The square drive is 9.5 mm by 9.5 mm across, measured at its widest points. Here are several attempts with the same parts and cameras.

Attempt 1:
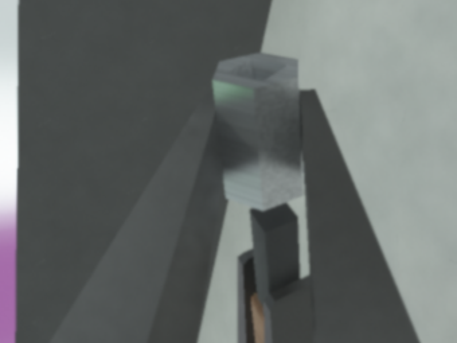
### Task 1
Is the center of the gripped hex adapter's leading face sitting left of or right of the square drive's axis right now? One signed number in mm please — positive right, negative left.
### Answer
-1
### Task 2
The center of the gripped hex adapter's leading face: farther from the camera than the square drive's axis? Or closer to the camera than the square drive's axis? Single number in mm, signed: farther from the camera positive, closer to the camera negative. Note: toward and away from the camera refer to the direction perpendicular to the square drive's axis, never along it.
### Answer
2
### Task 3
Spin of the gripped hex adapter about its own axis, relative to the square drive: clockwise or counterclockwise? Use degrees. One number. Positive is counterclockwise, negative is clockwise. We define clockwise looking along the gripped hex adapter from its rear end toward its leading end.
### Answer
31
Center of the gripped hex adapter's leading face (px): (265, 185)
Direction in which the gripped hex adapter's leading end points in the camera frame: [0.02, 0.91, 0.42]

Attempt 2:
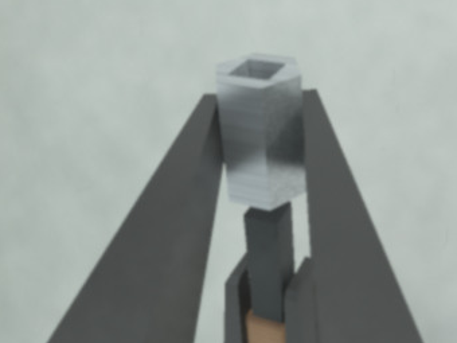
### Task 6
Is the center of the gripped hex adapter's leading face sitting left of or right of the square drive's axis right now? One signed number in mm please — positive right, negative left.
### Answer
0
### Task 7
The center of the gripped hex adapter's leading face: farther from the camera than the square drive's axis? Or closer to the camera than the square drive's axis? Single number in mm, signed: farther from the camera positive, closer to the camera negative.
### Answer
0
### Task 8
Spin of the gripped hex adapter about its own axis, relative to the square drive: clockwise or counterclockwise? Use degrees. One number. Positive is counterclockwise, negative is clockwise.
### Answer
0
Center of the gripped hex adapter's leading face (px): (266, 185)
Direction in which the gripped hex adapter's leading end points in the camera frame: [0.02, 0.91, 0.42]

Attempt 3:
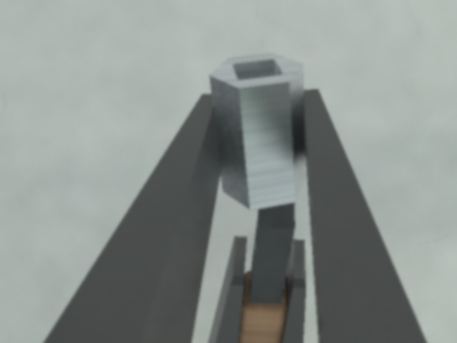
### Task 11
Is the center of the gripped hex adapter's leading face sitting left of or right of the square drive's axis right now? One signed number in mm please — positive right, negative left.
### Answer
-4
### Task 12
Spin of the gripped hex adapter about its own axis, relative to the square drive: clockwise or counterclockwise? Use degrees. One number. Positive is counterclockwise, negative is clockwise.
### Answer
12
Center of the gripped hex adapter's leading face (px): (265, 185)
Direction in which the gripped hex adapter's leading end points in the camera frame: [0.02, 0.91, 0.42]

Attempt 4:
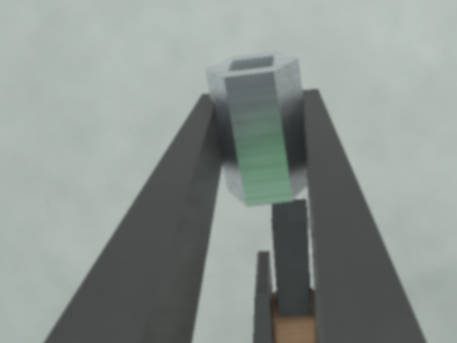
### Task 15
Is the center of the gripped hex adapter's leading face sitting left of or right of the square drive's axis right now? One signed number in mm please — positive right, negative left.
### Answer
-4
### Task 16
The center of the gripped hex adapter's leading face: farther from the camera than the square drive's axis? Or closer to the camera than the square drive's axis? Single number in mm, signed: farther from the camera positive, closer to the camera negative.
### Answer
-7
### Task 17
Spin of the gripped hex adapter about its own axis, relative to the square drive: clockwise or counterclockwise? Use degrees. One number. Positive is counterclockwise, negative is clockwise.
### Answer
0
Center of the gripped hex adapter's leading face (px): (270, 185)
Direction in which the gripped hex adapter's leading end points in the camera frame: [0.11, 0.95, 0.30]

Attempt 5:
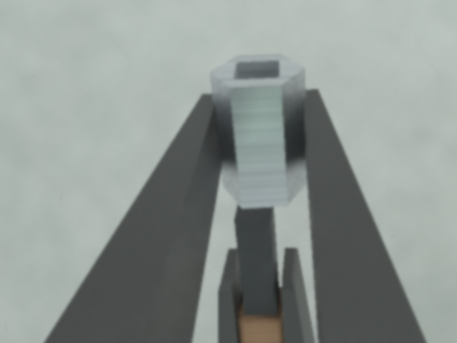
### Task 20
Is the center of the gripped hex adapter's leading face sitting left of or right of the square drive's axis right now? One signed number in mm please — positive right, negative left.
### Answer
3
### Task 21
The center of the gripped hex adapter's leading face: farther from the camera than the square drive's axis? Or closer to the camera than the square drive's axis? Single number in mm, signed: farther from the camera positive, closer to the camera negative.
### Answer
-6
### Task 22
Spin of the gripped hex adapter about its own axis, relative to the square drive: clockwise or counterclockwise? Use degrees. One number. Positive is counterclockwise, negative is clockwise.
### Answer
4
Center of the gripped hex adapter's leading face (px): (266, 185)
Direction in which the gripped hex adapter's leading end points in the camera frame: [0.02, 0.90, 0.43]

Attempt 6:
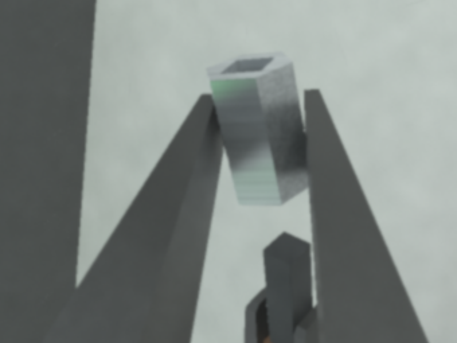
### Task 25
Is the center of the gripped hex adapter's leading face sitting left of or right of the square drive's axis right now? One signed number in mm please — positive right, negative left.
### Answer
-3
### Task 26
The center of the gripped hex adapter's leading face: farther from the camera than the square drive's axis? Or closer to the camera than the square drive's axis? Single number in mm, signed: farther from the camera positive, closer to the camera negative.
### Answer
-3
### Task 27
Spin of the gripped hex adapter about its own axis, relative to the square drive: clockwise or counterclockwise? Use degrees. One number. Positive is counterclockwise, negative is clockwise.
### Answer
21
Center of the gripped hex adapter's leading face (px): (272, 185)
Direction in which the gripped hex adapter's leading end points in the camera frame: [0.15, 0.93, 0.33]
